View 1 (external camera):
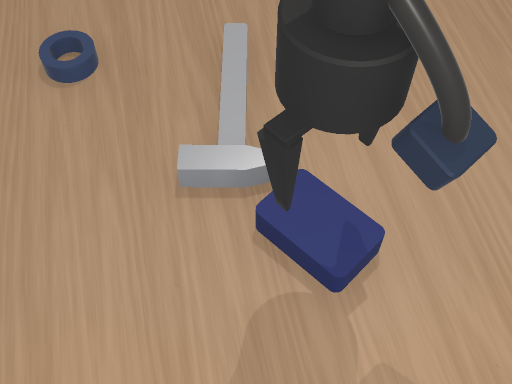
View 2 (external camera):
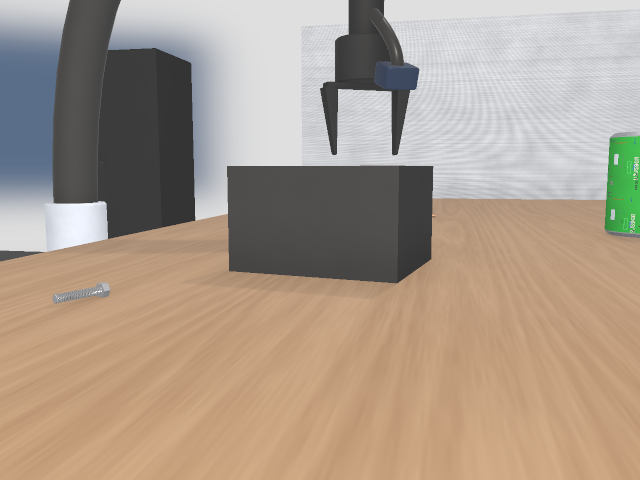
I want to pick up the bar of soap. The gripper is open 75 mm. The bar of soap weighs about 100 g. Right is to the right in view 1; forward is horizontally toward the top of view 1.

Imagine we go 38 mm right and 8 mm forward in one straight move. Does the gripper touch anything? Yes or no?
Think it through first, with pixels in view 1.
Path of the gripper's tip: (325, 173) to (380, 163)
Height above the table: 88 mm to 88 mm
Nothing is in the way.
Answer: No
